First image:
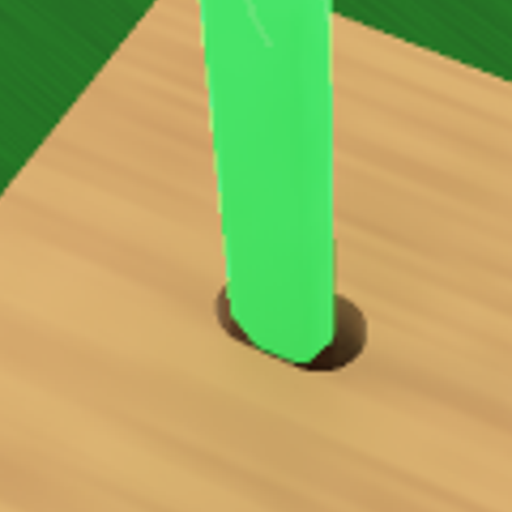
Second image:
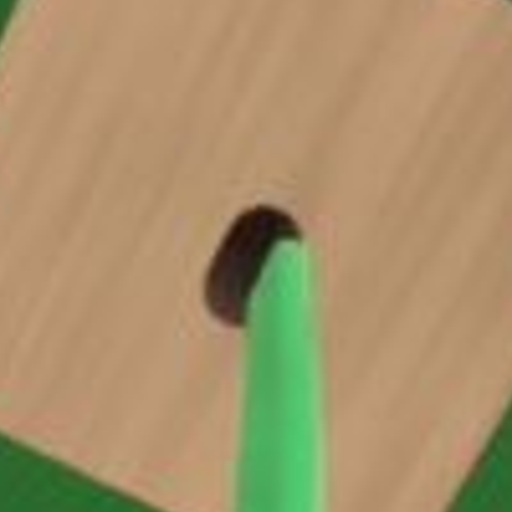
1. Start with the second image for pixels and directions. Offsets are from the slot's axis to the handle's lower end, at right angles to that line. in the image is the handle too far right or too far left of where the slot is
too far right

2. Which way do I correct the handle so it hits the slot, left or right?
left
